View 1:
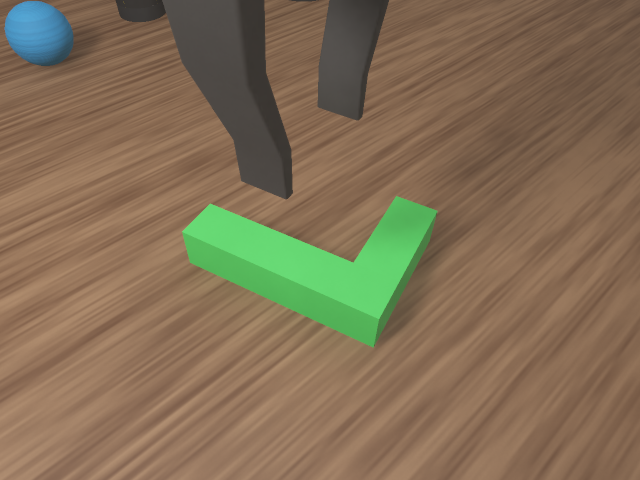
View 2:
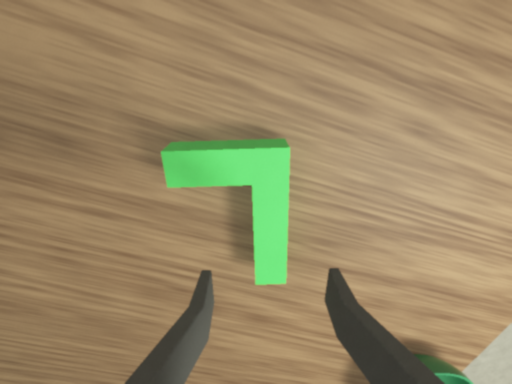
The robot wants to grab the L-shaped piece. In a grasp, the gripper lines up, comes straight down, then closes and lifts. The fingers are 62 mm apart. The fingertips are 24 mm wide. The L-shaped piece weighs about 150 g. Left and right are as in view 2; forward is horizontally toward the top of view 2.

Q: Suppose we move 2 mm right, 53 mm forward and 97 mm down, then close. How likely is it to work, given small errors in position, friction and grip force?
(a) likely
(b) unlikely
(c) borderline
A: b
